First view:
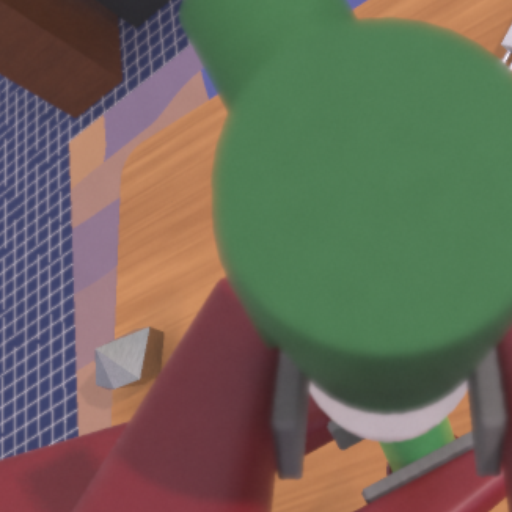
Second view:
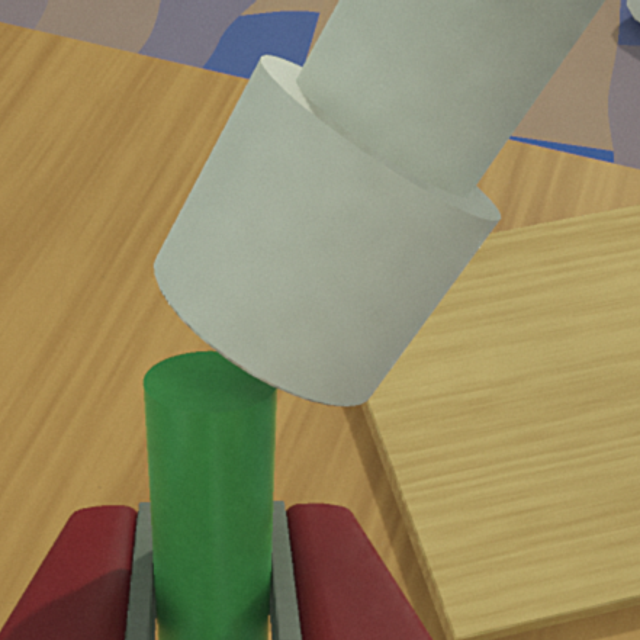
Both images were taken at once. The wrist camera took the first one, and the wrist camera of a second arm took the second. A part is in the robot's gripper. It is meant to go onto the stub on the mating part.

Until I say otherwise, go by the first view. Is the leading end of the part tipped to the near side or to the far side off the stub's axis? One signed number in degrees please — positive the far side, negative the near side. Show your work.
If it were straight, the part would be seen about 34° from end-on
It's seen about 6° from end-on
Its back end leans 34 - 6 = 28° to the near side, so its leading end points to the far side
Answer: 28
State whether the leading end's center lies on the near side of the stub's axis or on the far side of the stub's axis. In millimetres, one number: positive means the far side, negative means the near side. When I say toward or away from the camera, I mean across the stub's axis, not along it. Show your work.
The first view: leading end at (388, 363), stub at (384, 358)
The second view: leading end at (265, 326), stub at (210, 380)
Let g be the gap along the axis, d the offset away from the first view's camera, and s the offset to the right in the first view
s ≈ 0.2 mm
In the first view it looks -0.8 mm out along the axis: 0.57 g + 0.82 d = -0.8
In the second view it looks 3.8 mm out along the axis: 0.89 g + 0.05 d + 0.45 s = 3.8
Solving: g = 4.4 mm, d = -4.0 mm
Answer: -4.0
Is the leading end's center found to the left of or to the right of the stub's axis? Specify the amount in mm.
0.2 mm right
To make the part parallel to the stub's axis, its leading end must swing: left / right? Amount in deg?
2° right
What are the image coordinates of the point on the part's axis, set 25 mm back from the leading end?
(388, 336)
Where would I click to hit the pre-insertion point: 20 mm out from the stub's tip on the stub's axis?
(344, 259)
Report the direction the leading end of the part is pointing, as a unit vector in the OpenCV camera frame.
[-0.03, 0.14, 0.99]
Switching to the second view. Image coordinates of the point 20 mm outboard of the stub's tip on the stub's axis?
(207, 93)
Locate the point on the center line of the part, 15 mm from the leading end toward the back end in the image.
(383, 137)
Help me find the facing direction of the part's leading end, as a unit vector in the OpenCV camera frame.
[-0.49, 0.70, 0.51]
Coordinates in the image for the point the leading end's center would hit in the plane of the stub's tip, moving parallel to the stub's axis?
(264, 381)
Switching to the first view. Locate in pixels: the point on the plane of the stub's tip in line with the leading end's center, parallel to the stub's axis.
(396, 382)
